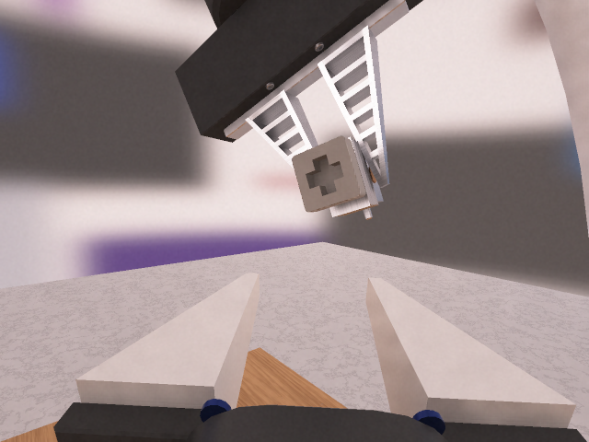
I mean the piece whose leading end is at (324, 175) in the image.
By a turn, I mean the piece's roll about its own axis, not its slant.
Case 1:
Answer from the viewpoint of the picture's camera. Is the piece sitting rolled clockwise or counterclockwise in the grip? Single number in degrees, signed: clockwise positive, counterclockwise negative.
9.3
